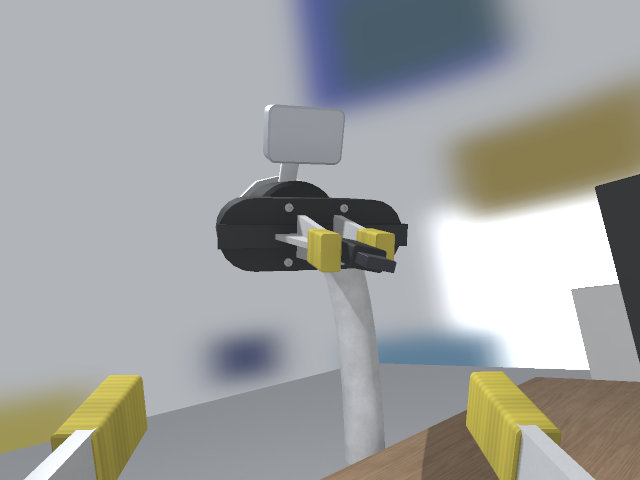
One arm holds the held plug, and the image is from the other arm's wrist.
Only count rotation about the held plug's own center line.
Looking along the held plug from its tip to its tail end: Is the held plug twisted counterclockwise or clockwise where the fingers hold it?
Clockwise
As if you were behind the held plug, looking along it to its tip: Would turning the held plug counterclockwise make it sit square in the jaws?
No
